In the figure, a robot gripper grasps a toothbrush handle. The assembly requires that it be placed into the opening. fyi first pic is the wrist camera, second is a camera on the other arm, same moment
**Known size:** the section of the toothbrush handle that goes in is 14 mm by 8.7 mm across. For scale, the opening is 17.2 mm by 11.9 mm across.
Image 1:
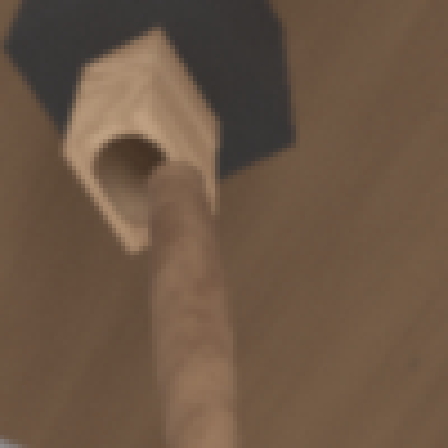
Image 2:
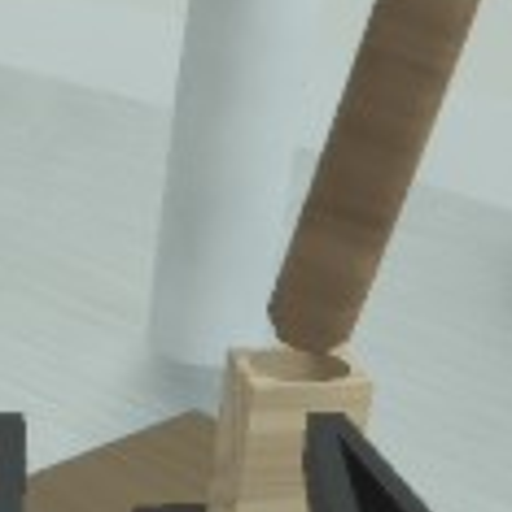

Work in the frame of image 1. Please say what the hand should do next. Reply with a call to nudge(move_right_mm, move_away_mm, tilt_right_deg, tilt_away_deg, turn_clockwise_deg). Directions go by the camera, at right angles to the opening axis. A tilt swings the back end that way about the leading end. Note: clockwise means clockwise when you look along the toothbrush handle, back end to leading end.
nudge(-5.9, 1.0, -2, 12, -27)
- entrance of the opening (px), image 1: (139, 182)
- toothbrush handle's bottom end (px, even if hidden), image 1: (176, 199)
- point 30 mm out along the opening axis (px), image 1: (128, 275)
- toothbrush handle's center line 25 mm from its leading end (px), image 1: (182, 245)
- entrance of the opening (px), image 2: (299, 365)
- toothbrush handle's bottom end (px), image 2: (301, 342)
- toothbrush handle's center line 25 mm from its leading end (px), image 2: (353, 204)
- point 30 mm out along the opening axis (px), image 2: (325, 191)
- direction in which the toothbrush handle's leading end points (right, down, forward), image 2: [-0.25, 0.81, 0.54]
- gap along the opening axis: 6.6 mm
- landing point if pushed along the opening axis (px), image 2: (295, 380)
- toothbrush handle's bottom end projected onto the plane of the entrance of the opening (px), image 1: (178, 180)
